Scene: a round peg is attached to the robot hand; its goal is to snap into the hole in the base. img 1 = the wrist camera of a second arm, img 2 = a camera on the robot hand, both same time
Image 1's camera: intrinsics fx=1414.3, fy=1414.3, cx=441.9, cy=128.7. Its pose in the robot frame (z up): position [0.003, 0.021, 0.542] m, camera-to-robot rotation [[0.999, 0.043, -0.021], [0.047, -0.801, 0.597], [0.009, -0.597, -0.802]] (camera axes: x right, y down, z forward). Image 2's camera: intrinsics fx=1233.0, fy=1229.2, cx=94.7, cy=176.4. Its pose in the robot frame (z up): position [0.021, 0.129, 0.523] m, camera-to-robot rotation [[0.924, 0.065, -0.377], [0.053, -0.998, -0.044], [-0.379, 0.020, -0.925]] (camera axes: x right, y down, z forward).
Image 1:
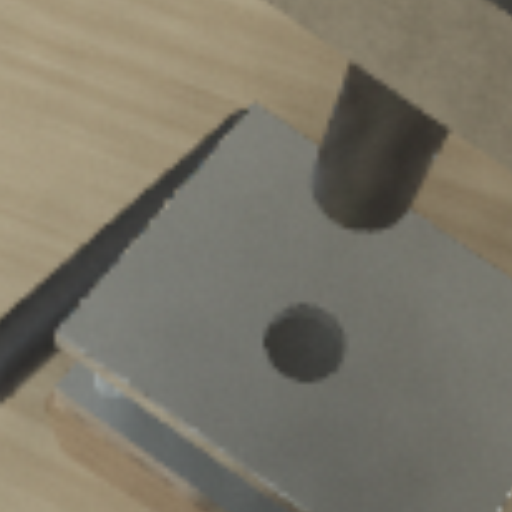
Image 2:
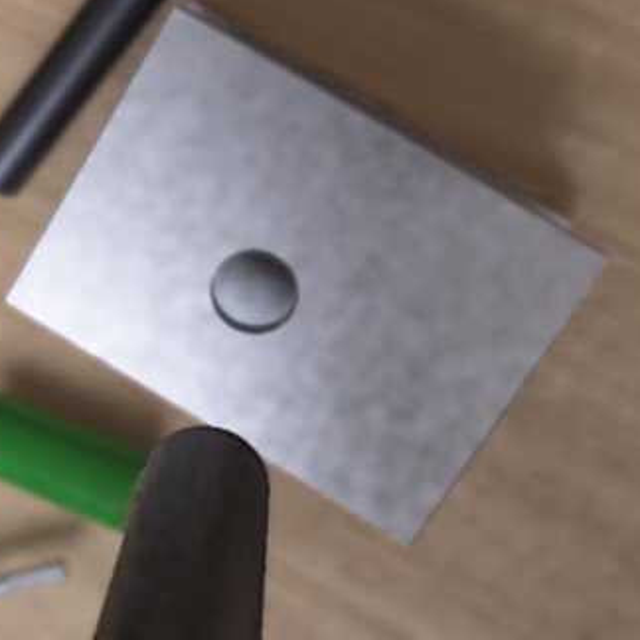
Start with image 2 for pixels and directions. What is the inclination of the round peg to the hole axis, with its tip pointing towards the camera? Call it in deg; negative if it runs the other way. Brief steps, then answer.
Tip at (206, 480)
20 mm back along its center line: (185, 600)
If it were straight, that would be at (183, 598)
The difference has a component of 1.4 px farther from the camera
At about 13.8 px/mm, that's 1.4 / 13.8 = 0.1 mm
Its back end leans asin(0.1 / 20) = 0° that way
Final answer: 0
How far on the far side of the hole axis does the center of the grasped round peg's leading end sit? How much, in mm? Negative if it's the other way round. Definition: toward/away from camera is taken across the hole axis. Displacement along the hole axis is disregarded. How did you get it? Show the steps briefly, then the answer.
Image 2: tip at (206, 480), hole at (254, 292)
Image 1: tip at (361, 188), hole at (305, 342)
Let g be the gap along the axis, d the offset away from image 2's camera, and s the offset to the right in image 2
s ≈ -1.2 mm
In image 2 it looks 16.0 mm out along the axis: 0.25 g + 0.97 d + 0.02 s = 16.0
In image 1 it looks 16.0 mm out along the axis: 0.36 g - 0.92 d + 0.12 s = 16.0
Solving: g = 52.5 mm, d = 3.0 mm
Final answer: 3.0
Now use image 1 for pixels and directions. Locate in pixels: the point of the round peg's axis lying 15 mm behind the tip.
(391, 116)
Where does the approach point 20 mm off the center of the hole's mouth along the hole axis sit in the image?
(329, 285)
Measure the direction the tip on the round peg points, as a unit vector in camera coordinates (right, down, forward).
[-0.23, 0.46, 0.85]
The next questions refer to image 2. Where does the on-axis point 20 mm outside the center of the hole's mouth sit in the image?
(246, 338)
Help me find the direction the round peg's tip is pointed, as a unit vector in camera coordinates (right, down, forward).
[0.16, -0.16, 0.97]
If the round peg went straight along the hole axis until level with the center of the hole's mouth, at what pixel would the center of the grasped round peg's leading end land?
(239, 314)
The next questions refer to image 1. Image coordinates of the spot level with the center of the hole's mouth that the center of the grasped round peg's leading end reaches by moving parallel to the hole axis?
(290, 362)
